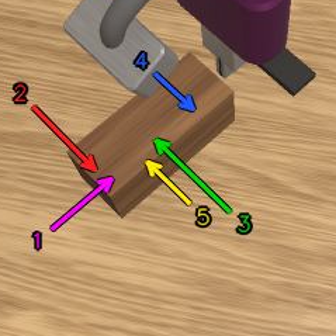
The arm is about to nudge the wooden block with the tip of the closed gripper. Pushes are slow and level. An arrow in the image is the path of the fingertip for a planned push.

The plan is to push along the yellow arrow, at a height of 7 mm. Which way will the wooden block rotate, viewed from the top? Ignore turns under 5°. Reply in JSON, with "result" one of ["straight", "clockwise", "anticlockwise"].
{"result": "clockwise"}
